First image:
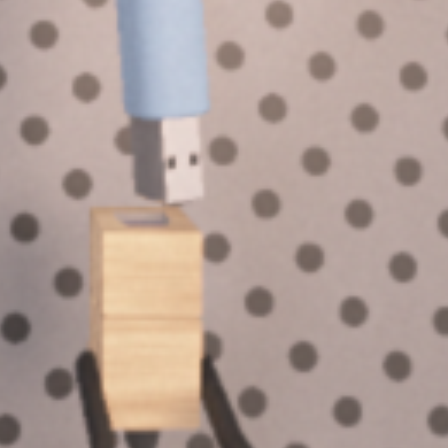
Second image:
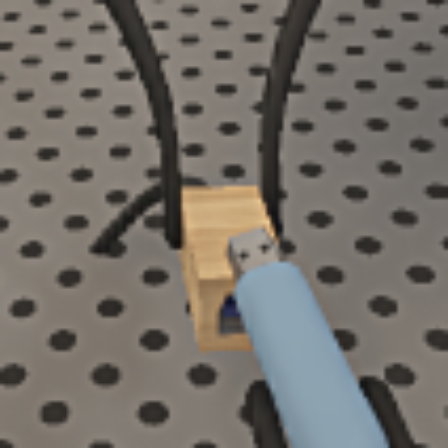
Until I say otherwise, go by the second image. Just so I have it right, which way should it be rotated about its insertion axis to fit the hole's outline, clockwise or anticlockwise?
Clockwise

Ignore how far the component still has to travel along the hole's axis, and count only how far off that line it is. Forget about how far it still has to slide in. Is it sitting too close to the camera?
Yes

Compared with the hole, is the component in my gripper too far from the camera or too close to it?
It's too close to the camera.

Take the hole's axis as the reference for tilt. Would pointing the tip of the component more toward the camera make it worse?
Yes

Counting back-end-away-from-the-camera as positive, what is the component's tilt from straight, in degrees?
2 degrees

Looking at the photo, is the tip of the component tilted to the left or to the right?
To the left.

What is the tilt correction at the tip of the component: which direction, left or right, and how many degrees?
Right, 4°

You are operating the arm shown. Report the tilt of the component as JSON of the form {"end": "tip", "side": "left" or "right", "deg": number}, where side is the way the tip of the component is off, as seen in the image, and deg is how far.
{"end": "tip", "side": "left", "deg": 4}
